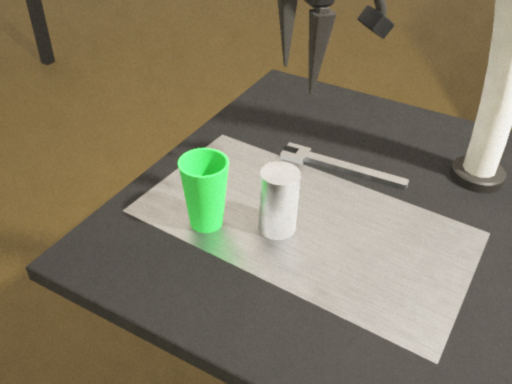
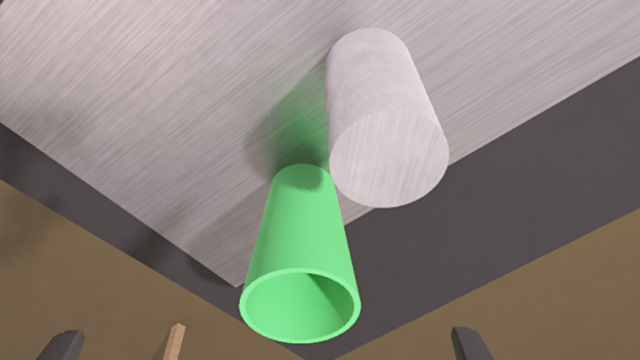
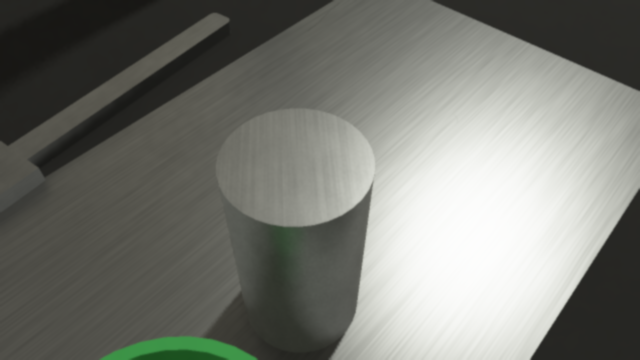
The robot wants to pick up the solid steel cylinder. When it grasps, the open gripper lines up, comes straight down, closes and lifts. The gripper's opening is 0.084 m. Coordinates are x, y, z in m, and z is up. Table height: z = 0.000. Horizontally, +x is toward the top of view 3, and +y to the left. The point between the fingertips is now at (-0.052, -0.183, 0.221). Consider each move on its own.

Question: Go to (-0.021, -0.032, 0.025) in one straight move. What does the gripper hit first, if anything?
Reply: Nothing

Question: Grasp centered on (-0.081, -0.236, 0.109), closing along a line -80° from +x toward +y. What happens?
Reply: The fingers miss it, and close on air.
